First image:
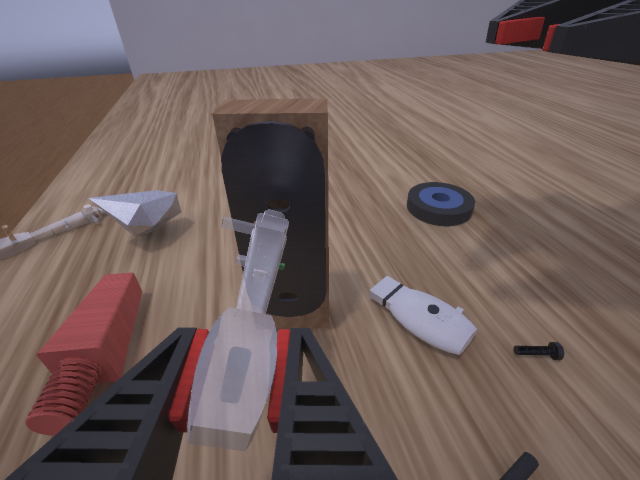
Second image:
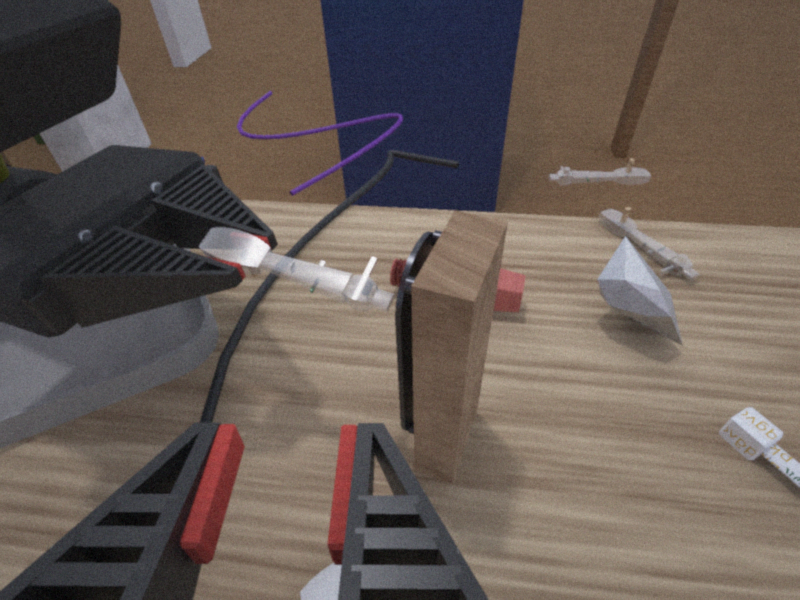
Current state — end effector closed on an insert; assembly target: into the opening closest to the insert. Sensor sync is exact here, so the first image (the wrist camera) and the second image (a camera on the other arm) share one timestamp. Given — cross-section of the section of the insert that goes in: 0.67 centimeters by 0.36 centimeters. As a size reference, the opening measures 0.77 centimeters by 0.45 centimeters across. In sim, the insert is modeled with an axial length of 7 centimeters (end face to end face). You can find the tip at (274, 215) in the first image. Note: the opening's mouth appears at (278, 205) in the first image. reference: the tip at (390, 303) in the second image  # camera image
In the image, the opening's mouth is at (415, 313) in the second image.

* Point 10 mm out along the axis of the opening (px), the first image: (274, 222)
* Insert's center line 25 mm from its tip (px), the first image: (263, 259)
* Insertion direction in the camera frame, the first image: [0.00, -0.60, 0.80]
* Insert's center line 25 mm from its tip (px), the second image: (321, 279)
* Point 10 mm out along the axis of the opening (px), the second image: (387, 306)
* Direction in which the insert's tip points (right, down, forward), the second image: [0.93, 0.31, -0.20]
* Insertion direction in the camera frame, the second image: [0.92, 0.25, -0.29]
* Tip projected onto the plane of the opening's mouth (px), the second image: (415, 310)
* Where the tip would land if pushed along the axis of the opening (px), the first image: (277, 201)
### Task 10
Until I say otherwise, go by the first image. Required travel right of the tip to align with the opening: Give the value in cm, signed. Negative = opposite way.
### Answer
0.05
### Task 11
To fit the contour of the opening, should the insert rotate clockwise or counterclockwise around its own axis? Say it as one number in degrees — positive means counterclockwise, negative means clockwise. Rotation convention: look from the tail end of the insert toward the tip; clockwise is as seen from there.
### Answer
17
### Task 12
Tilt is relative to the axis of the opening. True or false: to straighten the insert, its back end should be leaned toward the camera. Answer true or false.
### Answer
false
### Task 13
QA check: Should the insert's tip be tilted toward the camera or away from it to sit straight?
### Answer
The tip should be tilted 6° toward the camera.
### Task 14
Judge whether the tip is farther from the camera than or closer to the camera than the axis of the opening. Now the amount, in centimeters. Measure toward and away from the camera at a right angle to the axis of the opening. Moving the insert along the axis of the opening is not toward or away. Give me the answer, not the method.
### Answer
0.17 cm closer
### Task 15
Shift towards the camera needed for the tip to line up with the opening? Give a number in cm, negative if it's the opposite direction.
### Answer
-0.17
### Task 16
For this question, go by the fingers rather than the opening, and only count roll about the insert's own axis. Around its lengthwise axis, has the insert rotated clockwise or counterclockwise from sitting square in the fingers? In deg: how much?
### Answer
16° clockwise
